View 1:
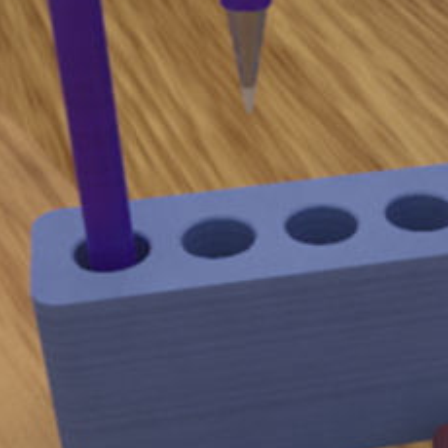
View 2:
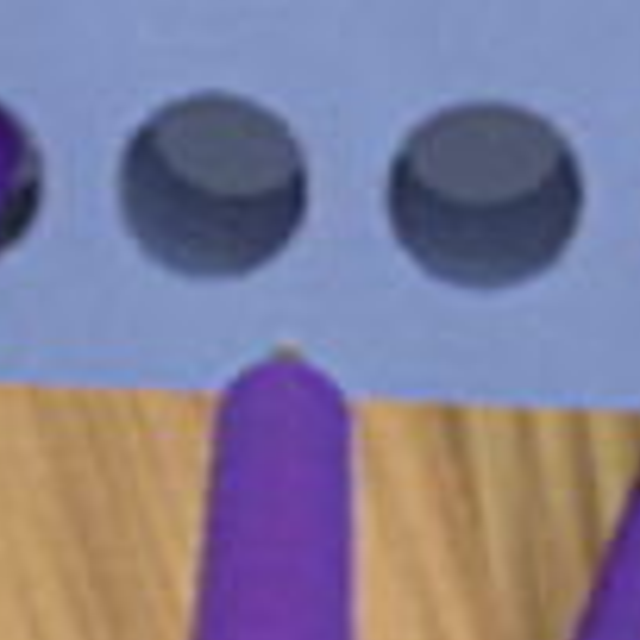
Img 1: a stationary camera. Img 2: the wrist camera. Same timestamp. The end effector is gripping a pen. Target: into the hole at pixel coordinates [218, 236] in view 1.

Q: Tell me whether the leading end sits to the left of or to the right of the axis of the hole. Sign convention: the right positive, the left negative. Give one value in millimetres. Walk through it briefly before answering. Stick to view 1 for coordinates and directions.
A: Leading end at [249, 111], hole at [218, 236]
Gap along the axis ≈ 26.6 mm
Pushed straight in, it lands at [258, 245]
Its miss has a component of 39.1 px to the right
Scale that way ≈ 5.61 px/mm
Offset = 39.1 / 5.61 = 7.0 mm
So: +7.0
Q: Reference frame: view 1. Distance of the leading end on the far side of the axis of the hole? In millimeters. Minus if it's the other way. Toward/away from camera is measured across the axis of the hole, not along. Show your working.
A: View 1: leading end at [249, 111], hole at [218, 236]
View 2: leading end at [286, 344], hole at [211, 189]
Let g be the gap along the axis, d the offset away from view 1's camera, and s the offset to the right in view 1
s ≈ 7.0 mm
In view 1 it looks 20.2 mm out along the axis: 0.84 g + 0.54 d - 0.01 s = 20.2
In view 2 it looks 8.1 mm out along the axis: 0.21 g - 0.96 d - 0.18 s = 8.1
Solving: g = 26.7 mm, d = -3.9 mm
So: -3.9
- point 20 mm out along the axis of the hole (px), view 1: [209, 138]
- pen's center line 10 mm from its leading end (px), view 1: [247, 56]
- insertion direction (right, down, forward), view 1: [0.00, 0.84, 0.54]
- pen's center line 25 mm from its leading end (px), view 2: [281, 452]
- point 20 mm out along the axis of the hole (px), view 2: [192, 250]
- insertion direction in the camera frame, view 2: [0.21, -0.24, 0.95]
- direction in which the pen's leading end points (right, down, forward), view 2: [0.17, -0.26, 0.95]
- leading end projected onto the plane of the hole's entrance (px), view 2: [303, 254]
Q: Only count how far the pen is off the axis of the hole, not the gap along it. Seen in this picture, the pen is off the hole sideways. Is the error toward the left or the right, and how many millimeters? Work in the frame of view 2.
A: Toward the right, 6.6 mm
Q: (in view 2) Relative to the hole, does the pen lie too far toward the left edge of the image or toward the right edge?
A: It lies too far toward the right edge.
